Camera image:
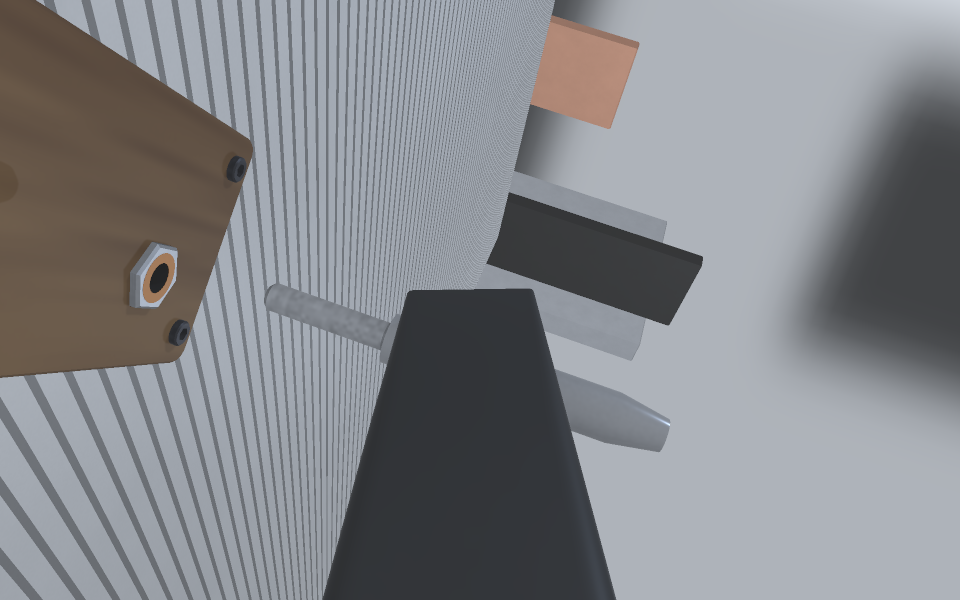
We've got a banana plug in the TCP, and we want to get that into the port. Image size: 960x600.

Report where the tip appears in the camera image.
[268, 295]
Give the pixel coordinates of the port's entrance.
[159, 278]
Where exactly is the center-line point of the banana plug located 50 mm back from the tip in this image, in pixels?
[613, 417]
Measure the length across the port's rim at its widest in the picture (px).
32 px
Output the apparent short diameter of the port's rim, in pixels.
16 px
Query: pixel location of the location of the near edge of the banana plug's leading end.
[265, 293]
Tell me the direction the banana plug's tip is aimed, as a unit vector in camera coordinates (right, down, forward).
[-0.94, -0.33, 0.09]
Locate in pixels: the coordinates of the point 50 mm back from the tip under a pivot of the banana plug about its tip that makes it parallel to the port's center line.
[613, 417]
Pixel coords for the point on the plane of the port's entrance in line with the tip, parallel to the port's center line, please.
[165, 258]
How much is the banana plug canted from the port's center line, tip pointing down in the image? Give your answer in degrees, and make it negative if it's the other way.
0
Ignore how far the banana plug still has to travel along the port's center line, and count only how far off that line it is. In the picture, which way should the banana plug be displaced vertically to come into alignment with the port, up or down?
Down
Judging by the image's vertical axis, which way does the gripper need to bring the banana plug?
Down
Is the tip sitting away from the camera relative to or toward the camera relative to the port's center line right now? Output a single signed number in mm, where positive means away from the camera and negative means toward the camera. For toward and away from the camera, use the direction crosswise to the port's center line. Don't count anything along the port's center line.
-0.5
